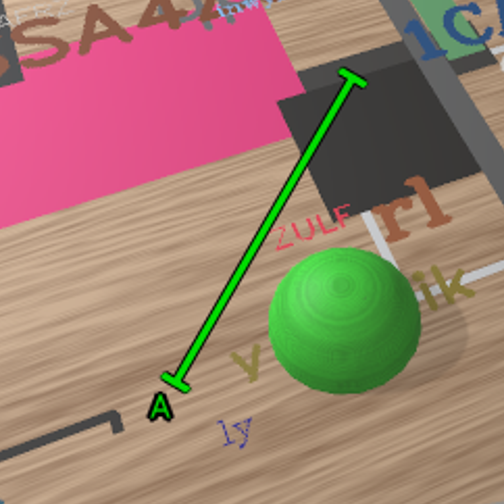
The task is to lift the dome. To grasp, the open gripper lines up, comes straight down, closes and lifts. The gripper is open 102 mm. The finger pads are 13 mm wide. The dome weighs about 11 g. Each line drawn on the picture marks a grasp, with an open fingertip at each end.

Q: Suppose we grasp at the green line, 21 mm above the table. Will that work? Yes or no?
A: No
